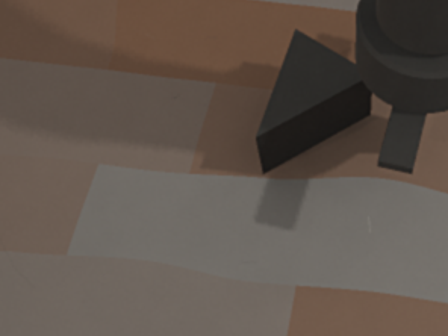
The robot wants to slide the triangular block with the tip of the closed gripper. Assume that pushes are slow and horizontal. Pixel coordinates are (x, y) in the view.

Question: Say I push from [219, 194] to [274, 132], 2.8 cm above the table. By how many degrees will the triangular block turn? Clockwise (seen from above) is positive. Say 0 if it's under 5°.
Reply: 0
